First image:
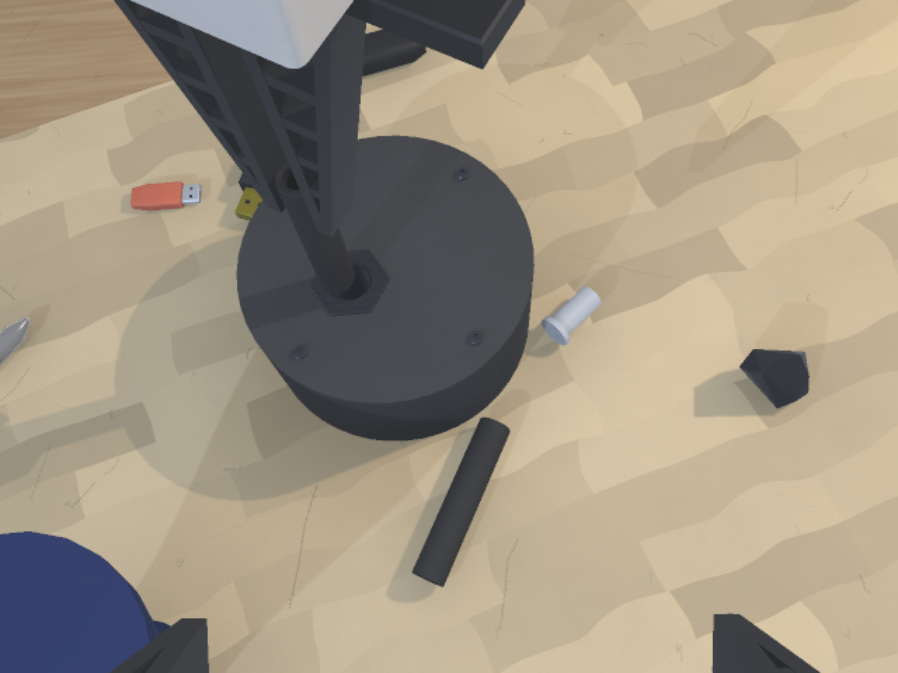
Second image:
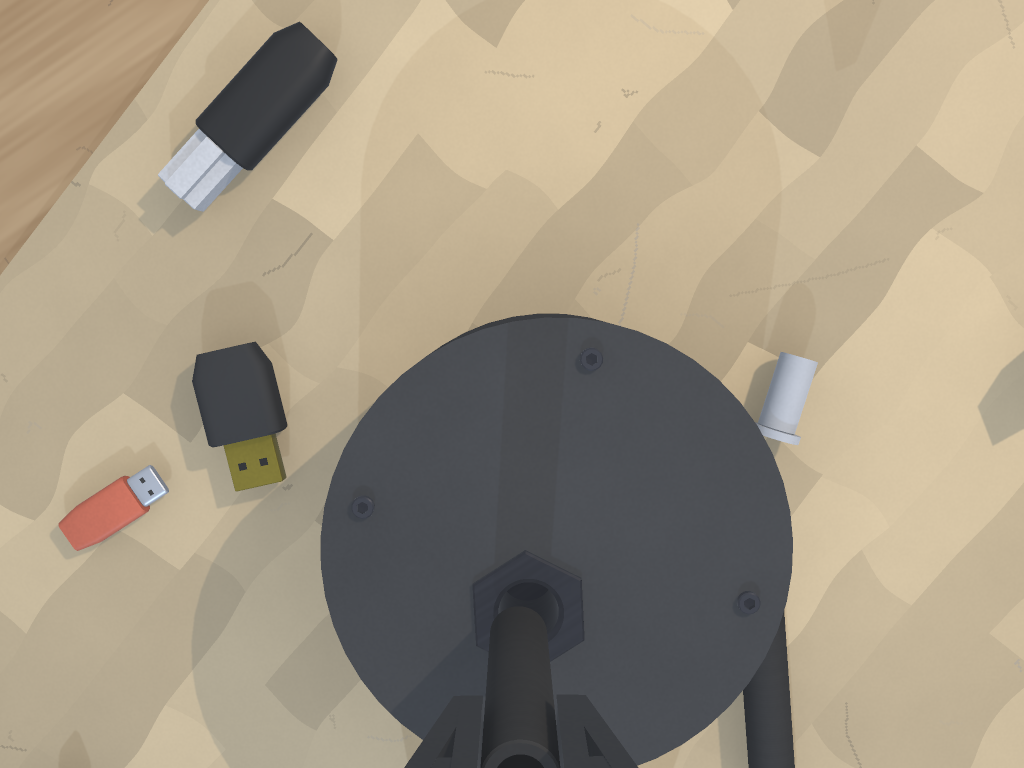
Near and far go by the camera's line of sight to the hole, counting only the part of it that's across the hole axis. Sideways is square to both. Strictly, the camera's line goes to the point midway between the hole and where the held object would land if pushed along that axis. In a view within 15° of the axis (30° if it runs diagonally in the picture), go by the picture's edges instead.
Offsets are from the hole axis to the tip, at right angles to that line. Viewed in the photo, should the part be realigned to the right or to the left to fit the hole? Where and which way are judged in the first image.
Right

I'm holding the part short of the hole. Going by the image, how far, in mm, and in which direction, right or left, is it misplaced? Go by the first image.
3.2 mm, left

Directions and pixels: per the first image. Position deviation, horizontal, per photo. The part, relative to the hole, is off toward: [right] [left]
Left
